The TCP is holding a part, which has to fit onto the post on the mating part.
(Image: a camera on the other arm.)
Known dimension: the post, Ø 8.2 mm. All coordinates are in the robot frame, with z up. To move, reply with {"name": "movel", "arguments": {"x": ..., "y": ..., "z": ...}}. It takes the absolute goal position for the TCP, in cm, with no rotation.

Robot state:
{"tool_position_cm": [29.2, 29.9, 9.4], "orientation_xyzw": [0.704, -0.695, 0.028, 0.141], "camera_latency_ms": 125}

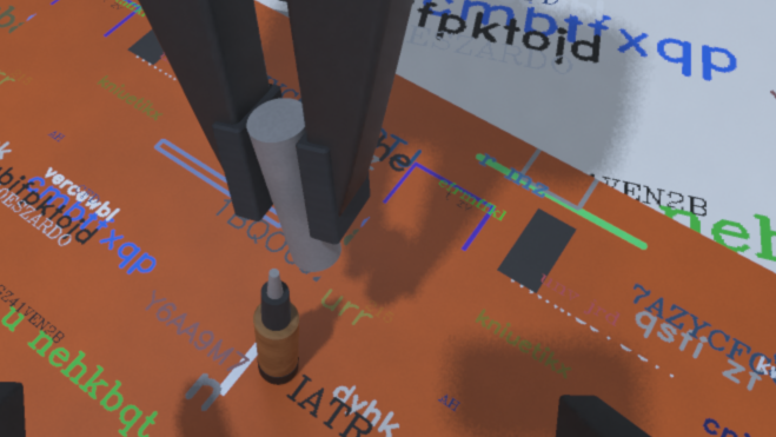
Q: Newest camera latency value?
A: 125 ms
